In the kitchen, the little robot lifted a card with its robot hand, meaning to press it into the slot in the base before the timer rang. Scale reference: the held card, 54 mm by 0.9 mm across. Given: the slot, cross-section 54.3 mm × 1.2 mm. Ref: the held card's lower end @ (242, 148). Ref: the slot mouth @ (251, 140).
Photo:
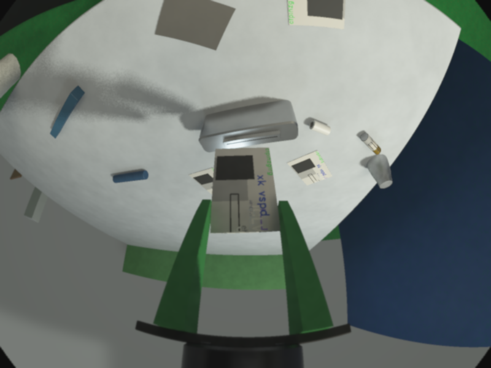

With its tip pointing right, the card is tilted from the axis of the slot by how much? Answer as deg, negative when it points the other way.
-3
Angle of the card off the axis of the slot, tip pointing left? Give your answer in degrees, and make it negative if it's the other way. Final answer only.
+3
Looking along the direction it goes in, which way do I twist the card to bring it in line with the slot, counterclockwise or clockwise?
Twist it 14° counterclockwise.
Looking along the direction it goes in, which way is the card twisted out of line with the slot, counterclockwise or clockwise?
It's twisted 14° clockwise out of line.
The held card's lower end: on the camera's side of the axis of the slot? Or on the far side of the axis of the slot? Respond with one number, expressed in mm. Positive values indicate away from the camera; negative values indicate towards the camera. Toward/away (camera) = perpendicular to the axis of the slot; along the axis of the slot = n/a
-0.2
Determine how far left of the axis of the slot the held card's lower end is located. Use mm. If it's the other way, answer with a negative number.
+9.2
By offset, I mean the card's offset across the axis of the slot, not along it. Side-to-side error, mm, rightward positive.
-9.2 mm
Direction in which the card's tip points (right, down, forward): [-0.04, -0.85, 0.53]
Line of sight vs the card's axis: 47 degrees
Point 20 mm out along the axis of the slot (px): (251, 154)
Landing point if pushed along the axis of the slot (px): (242, 139)
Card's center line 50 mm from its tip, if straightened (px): (240, 191)
